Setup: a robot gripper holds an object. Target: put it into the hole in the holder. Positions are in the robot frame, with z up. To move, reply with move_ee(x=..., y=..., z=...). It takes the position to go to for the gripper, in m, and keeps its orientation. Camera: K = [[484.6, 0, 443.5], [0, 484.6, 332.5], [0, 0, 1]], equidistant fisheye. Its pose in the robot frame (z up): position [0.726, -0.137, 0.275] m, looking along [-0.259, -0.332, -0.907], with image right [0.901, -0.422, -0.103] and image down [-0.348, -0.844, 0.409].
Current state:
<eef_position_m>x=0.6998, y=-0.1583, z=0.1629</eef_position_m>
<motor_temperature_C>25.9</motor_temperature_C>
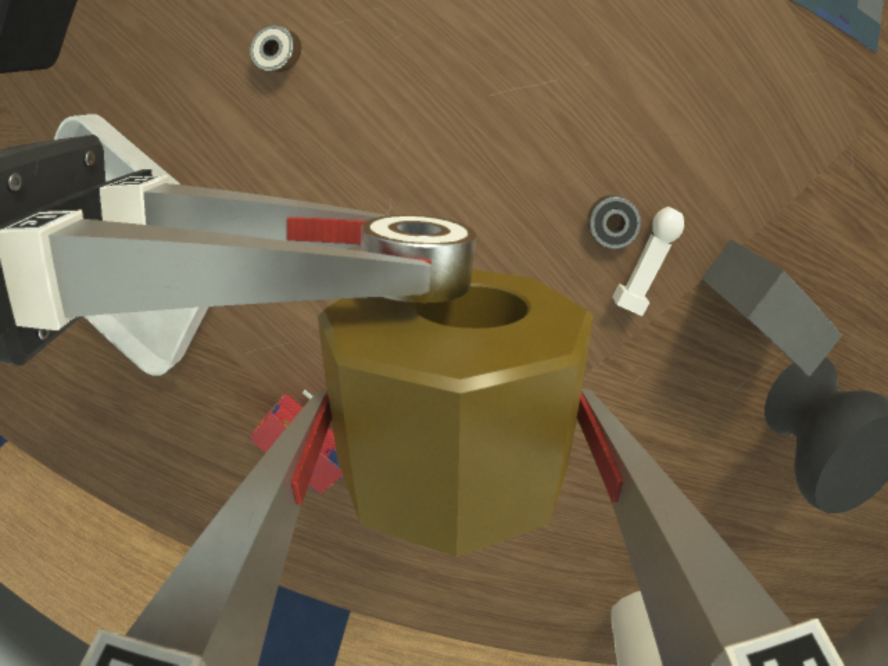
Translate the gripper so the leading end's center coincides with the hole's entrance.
move_ee(x=0.7101, y=-0.1692, z=0.1629)
